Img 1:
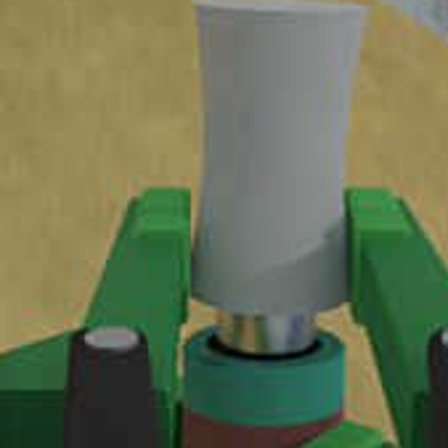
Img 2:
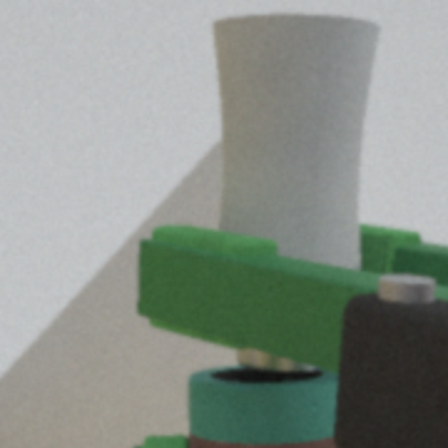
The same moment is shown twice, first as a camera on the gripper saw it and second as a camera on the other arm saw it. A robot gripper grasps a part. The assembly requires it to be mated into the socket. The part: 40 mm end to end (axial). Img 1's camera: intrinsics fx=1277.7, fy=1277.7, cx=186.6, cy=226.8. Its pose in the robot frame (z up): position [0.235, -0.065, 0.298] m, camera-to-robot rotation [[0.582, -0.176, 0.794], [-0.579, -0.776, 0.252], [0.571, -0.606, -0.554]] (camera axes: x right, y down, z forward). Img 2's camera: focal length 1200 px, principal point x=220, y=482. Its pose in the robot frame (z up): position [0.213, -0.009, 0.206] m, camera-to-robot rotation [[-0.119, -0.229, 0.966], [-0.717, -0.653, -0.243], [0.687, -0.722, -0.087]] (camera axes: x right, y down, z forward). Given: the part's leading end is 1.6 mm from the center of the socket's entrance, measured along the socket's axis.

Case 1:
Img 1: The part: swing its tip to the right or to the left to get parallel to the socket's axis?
right

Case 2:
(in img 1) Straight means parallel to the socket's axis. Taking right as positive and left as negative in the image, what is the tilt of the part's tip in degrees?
-2°

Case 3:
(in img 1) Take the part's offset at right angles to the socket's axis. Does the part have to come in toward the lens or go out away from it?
out

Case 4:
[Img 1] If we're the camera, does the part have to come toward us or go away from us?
away from us

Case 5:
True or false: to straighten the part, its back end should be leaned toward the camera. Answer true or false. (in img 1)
false
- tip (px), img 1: x=265, y=338
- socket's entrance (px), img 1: x=263, y=342
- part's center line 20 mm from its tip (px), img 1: x=272, y=177
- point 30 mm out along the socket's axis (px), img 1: x=265, y=102
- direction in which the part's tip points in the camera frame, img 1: [-0.03, 0.97, 0.24]
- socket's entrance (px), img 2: x=266, y=374
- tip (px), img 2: x=284, y=364
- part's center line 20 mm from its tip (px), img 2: x=289, y=201
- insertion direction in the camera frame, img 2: [0.02, 0.97, 0.23]
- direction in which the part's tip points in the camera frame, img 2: [-0.02, 0.97, 0.23]
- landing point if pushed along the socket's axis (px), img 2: x=284, y=376
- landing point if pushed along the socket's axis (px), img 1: x=265, y=350
